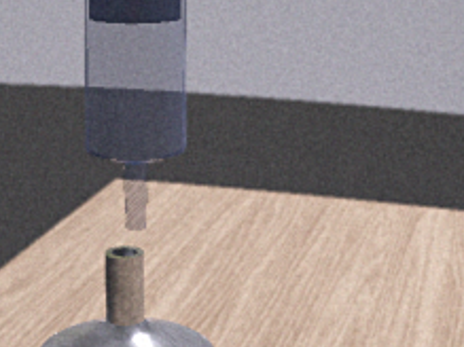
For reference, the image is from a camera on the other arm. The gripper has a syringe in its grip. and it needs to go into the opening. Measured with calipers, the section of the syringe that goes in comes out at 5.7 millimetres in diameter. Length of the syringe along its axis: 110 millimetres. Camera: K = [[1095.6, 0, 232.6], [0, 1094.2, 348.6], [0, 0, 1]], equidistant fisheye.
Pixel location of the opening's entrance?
[124, 252]

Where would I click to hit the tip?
[136, 227]

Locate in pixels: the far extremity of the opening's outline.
[124, 247]

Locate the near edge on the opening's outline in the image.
[124, 256]

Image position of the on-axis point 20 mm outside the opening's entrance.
[123, 170]

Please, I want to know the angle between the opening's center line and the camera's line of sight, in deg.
71°

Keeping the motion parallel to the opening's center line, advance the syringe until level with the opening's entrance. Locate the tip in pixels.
[136, 256]

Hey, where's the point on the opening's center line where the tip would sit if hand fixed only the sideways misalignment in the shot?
[123, 223]

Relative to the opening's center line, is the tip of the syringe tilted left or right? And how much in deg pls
0°

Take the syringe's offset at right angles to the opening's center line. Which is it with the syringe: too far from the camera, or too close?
Too close to the camera, 3.4 mm.
